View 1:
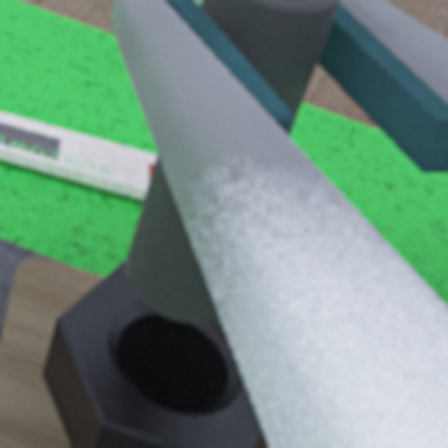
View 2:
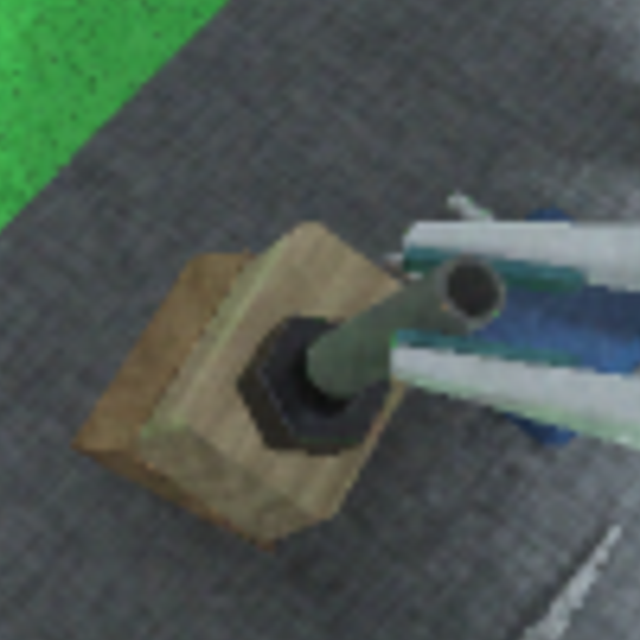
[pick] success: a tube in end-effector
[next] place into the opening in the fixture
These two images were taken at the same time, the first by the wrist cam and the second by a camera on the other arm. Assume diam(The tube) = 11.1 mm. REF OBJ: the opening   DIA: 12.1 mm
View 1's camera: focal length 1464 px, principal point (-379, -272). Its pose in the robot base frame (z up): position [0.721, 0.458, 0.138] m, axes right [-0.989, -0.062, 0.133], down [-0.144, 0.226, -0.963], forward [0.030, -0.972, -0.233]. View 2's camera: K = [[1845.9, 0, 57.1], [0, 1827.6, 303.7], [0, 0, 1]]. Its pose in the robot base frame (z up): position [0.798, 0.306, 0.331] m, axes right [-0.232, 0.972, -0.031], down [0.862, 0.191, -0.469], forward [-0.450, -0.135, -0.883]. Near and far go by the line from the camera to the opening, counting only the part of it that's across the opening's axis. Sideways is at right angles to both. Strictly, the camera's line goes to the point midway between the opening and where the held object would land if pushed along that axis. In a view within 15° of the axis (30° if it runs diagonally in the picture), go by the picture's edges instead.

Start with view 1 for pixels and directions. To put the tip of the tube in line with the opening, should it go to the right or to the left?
right

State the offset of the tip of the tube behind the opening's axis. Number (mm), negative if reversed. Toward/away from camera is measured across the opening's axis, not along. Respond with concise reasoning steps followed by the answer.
View 1: tip at (177, 277), opening at (174, 355)
View 2: tip at (336, 365), opening at (327, 378)
Let g be the gap along the axis, d the offset away from view 1's camera, and s the offset to the right in view 1
s ≈ -2.2 mm
In view 1 it looks 7.6 mm out along the axis: 0.61 g + 0.8 d + 0.01 s = 7.6
In view 2 it looks -1.3 mm across the axis (down is positive): -0.95 d - 0.31 s = -1.3
Solving: g = 9.8 mm, d = 2.1 mm
So: +2.1
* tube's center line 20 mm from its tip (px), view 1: (218, 155)
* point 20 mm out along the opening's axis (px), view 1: (213, 241)
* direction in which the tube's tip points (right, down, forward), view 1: [0.01, 0.83, 0.56]
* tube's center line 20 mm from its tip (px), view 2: (391, 334)
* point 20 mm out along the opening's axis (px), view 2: (379, 350)
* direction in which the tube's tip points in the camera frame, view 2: [-0.29, 0.27, 0.92]
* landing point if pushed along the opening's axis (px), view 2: (312, 378)
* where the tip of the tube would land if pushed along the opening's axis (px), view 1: (160, 331)
